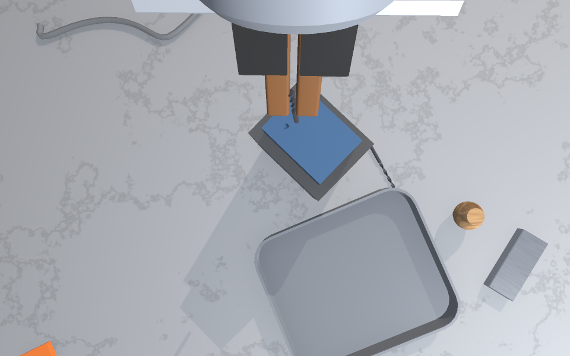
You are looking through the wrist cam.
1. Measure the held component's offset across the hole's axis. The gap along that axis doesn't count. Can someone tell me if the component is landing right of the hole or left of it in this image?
It's landing right of it.

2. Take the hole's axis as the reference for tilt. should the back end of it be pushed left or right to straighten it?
right

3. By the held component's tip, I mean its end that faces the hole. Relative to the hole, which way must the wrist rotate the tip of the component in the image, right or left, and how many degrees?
Left, 2 degrees

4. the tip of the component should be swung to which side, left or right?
left
